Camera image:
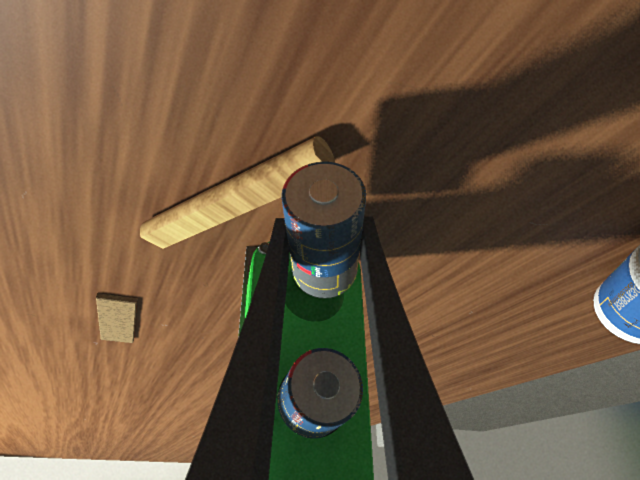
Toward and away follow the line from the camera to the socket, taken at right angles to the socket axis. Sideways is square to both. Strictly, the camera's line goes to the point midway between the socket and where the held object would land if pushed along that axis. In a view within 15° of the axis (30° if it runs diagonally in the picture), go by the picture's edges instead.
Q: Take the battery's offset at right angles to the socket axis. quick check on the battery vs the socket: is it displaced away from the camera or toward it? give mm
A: away from the camera, 3.9 mm
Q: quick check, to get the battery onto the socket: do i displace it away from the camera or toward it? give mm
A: toward the camera, 3.9 mm
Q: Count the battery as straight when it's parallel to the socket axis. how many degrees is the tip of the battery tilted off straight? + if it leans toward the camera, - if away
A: -5°
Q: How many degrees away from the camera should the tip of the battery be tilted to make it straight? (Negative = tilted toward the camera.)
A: -5°
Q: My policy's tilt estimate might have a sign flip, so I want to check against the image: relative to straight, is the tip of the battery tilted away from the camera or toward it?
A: The tip is tilted away from the camera.
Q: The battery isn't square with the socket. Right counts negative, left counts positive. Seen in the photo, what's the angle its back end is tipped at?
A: 12°
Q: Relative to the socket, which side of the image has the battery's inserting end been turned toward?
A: Right
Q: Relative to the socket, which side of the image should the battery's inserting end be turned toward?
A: Left
